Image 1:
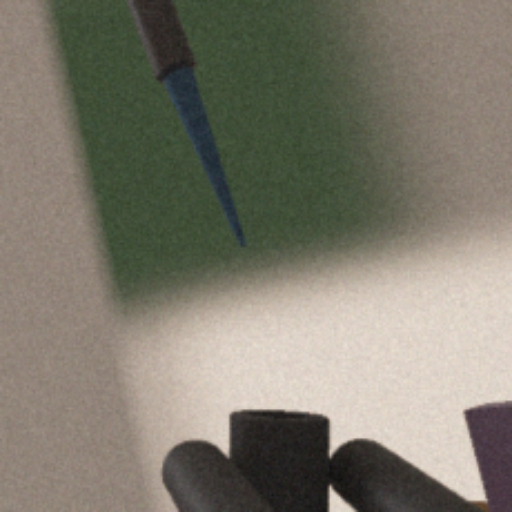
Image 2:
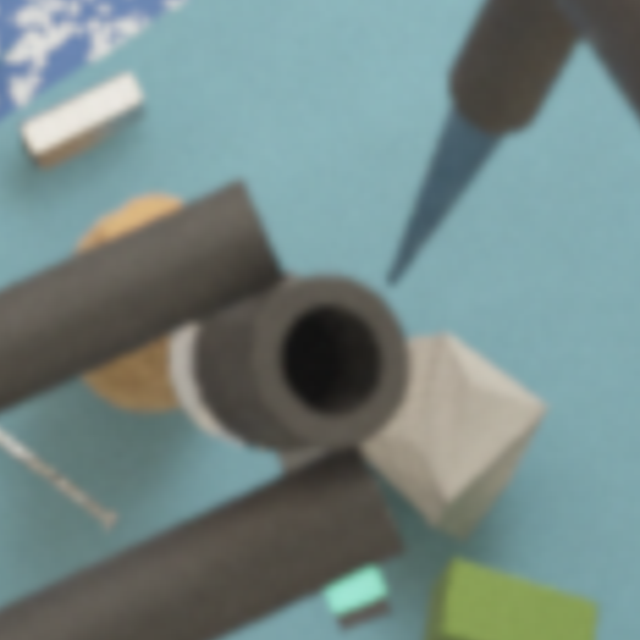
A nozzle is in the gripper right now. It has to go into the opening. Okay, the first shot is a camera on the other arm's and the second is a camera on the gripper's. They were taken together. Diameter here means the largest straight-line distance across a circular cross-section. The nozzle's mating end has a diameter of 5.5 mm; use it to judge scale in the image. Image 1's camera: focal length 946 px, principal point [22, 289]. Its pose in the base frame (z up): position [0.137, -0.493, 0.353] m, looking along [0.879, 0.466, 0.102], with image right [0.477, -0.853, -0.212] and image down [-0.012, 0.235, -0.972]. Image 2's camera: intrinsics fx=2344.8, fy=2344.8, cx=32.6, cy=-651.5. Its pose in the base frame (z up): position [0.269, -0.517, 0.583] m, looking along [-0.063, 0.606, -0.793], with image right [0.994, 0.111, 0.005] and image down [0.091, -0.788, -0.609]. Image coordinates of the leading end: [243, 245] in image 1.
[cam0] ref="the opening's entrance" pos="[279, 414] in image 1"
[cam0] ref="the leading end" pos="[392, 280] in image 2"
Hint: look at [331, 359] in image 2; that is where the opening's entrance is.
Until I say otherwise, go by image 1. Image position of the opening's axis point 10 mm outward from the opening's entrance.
[279, 353]
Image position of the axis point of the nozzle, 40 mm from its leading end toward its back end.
[165, 43]
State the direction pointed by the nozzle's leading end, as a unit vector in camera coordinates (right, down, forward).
[0.29, 0.92, -0.26]
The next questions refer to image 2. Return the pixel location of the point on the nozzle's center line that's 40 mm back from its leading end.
[513, 54]
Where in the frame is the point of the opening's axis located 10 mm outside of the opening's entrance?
[344, 359]
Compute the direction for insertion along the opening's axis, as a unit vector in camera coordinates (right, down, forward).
[-0.01, 0.40, 0.92]
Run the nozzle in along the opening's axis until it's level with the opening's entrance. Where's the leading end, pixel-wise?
[349, 289]
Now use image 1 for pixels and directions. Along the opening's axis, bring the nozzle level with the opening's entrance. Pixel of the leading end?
[241, 411]
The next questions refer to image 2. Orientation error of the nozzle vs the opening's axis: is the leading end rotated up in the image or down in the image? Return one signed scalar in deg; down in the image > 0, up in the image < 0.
22
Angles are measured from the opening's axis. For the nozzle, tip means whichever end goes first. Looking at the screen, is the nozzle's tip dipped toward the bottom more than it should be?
Yes
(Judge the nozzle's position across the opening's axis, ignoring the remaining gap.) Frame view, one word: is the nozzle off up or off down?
up
